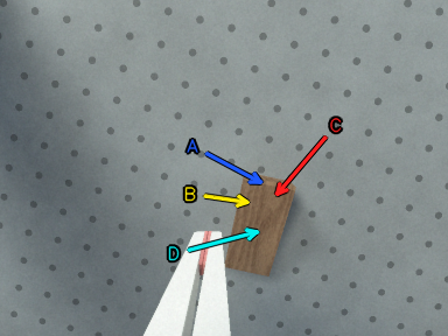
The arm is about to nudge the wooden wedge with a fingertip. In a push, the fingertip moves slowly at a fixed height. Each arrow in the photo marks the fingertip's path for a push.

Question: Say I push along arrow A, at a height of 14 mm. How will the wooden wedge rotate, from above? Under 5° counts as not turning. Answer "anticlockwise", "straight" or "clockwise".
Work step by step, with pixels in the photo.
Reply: The push goes from (207, 153) to (260, 182).
In the photo, it goes mostly right.
The center of mass is at (260, 214).
The push's line passes above the center of mass.
Pushing right, above the center of mass, turns it clockwise.
Answer: clockwise
